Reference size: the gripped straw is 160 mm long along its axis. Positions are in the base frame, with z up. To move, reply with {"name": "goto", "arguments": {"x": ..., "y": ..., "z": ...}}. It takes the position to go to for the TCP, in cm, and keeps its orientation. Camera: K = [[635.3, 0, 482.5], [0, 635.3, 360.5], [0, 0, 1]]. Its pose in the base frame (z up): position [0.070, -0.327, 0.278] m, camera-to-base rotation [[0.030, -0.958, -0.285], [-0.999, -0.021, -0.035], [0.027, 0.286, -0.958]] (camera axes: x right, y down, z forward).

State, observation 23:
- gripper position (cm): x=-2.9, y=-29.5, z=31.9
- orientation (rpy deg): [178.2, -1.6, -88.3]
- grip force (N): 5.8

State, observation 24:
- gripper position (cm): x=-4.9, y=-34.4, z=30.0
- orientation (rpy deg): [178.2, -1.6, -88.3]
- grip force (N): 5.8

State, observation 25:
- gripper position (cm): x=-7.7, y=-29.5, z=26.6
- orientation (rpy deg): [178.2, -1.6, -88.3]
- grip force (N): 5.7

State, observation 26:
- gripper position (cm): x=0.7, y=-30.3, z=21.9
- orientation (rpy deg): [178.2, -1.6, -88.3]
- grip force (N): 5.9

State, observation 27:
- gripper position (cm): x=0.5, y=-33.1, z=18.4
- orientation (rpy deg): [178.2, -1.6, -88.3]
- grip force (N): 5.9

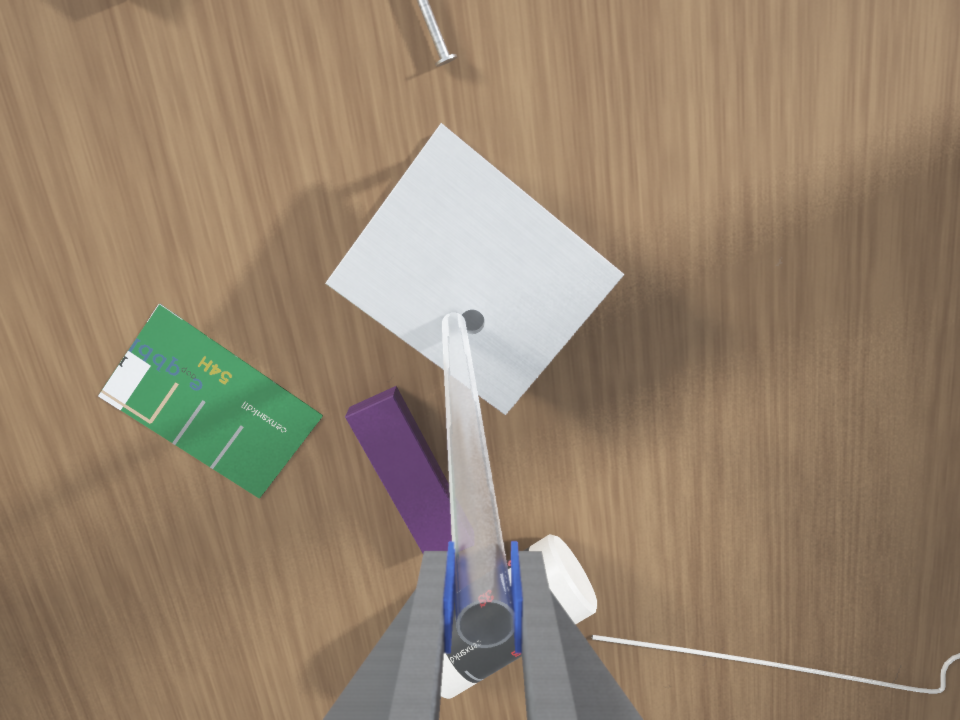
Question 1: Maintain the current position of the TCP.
{"name": "goto", "arguments": {"x": 0.5, "y": -33.1, "z": 18.4}}

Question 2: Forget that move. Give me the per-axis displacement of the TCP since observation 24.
x=5.4, y=1.3, z=-11.6

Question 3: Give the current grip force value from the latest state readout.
5.9 N

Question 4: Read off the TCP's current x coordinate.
0.5
